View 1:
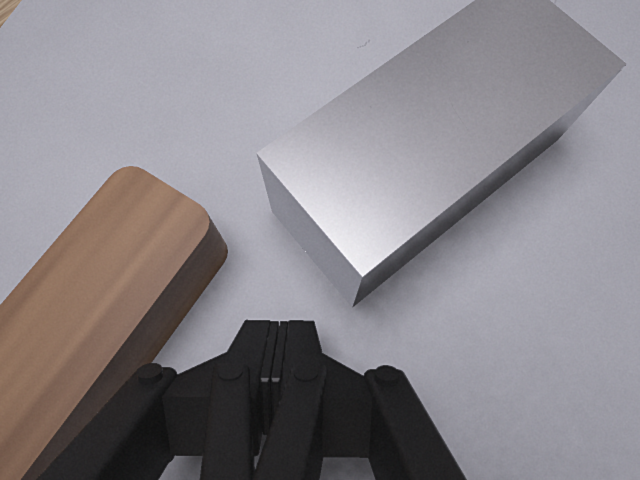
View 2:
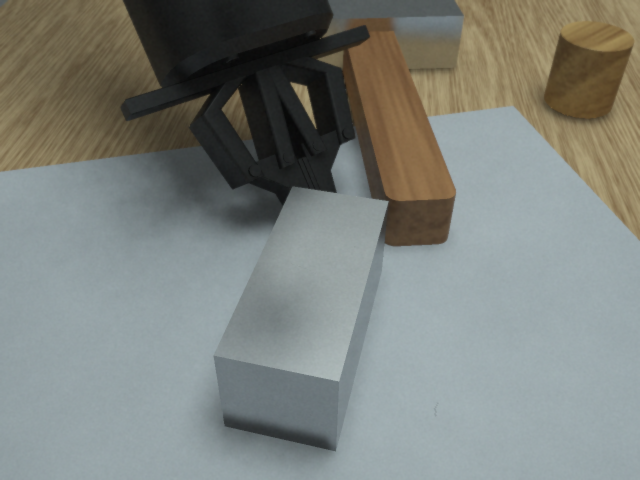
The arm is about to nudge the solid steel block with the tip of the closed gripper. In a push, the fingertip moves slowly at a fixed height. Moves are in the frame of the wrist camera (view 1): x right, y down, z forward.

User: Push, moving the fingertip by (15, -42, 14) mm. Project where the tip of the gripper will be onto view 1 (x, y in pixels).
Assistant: (339, 177)

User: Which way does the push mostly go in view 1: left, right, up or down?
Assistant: up

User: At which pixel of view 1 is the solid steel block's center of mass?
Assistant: (431, 145)

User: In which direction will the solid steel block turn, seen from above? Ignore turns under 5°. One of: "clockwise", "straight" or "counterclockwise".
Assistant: clockwise
